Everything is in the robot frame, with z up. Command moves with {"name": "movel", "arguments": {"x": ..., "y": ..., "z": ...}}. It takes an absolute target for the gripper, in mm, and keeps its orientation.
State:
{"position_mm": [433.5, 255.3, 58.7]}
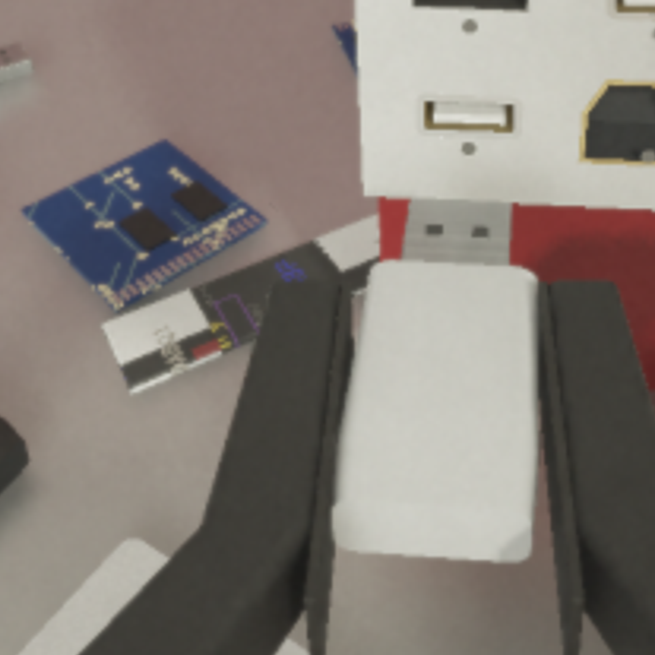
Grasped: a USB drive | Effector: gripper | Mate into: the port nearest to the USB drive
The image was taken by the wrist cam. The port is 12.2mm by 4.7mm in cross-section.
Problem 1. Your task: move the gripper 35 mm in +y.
{"name": "movel", "arguments": {"x": 433.5, "y": 290.3, "z": 58.7}}
